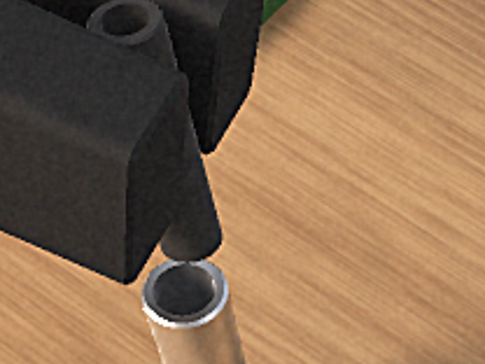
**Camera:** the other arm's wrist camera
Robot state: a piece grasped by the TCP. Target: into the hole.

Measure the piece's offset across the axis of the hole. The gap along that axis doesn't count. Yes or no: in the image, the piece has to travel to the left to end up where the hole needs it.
Yes
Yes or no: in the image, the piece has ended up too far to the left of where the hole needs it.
No
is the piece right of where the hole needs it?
yes
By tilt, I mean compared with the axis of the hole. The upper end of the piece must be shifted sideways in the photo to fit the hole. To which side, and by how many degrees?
Right, 2°
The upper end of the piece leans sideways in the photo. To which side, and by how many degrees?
Left, 2°
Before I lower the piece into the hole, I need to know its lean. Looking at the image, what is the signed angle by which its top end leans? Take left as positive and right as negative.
2°
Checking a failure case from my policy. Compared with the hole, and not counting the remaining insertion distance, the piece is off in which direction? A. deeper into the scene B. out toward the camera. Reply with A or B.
B
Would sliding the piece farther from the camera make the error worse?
No
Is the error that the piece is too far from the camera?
No
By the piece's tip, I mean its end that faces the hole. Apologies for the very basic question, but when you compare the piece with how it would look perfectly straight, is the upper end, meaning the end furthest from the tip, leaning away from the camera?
Yes
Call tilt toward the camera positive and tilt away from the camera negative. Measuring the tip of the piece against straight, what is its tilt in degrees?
+7°
